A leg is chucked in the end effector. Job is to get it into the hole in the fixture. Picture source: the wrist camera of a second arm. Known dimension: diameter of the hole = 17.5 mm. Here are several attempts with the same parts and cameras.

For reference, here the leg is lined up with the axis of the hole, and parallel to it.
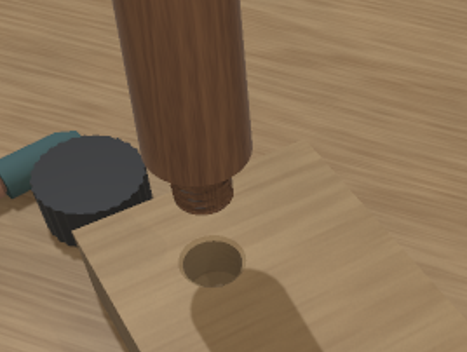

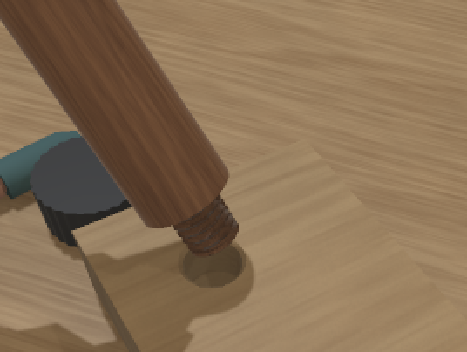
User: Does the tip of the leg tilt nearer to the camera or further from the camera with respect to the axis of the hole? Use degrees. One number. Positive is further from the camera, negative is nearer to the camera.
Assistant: -19
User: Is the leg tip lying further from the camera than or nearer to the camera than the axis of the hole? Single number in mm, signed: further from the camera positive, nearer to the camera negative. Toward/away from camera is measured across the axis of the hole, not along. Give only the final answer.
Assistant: 0.2
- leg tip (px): [215, 239]
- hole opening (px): [212, 260]
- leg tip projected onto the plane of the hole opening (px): [218, 259]

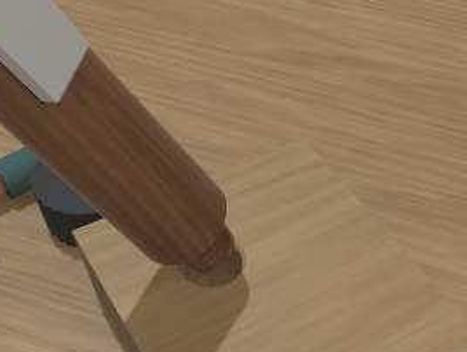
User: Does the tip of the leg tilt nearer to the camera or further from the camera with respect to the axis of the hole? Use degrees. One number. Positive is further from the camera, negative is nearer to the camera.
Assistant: 5
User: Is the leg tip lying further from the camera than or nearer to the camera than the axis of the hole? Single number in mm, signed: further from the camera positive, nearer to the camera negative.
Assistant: 0.1
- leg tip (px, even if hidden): [211, 249]
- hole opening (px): [212, 260]
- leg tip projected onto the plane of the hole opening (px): [212, 260]

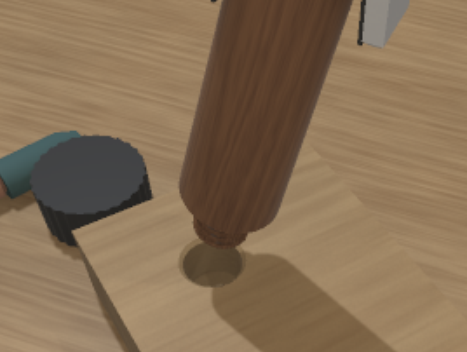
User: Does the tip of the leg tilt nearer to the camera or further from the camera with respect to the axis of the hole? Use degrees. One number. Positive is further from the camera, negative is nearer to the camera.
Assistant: 8
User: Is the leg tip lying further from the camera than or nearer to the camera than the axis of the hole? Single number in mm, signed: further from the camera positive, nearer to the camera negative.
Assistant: 1.4
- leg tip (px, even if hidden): [220, 226]
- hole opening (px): [212, 260]
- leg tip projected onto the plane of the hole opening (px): [223, 256]
